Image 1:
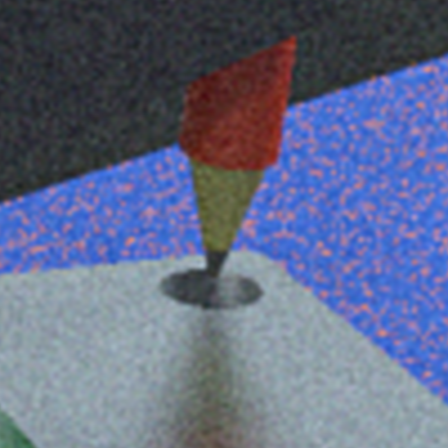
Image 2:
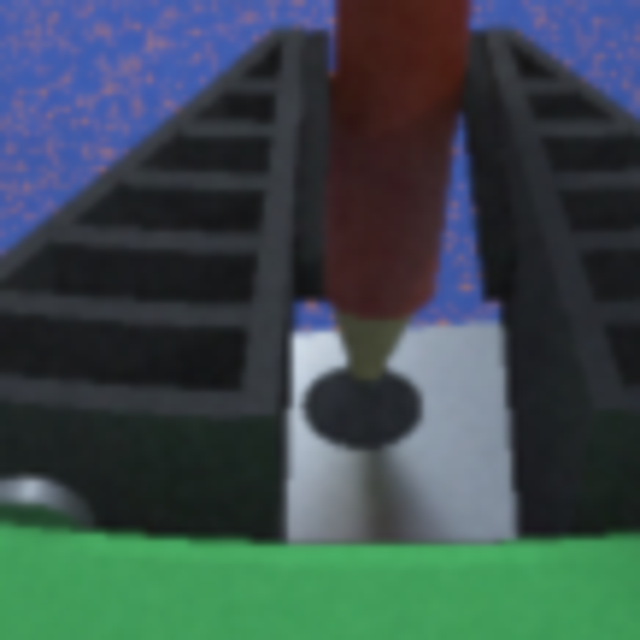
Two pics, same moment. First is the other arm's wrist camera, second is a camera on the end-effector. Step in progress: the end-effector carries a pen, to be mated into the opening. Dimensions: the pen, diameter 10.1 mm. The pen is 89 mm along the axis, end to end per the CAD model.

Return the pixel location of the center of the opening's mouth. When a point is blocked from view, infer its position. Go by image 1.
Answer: [211, 288]
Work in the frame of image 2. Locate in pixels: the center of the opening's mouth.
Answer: [362, 405]
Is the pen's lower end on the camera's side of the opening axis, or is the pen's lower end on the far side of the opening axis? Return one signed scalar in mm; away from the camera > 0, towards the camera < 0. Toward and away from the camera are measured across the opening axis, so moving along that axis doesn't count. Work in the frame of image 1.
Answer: 0.0
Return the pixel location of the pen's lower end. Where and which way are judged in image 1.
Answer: [213, 276]
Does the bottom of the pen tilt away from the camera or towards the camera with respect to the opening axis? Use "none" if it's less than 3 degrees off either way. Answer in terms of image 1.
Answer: none
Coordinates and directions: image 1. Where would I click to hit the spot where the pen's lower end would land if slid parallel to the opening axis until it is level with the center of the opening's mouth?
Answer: [212, 288]
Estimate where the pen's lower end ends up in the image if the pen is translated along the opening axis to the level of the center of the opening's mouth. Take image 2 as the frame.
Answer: [362, 405]
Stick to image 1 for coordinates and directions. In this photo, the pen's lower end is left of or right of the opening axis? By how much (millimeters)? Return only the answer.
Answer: Right, 0.1 mm
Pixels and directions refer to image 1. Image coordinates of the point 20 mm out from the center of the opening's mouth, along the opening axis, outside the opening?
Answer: [223, 101]
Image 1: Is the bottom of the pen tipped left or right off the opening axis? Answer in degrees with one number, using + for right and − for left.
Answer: -3
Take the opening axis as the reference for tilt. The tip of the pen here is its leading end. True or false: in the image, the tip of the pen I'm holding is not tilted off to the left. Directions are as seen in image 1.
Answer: False
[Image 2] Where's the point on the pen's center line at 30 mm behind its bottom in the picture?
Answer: [392, 120]
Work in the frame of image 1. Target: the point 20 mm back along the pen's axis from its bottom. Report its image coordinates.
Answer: [237, 90]
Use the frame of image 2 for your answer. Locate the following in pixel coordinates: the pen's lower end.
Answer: [363, 394]
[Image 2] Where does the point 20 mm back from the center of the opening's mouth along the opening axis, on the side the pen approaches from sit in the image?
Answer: [371, 242]
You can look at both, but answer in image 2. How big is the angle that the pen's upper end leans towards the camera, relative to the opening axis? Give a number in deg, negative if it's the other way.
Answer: -3
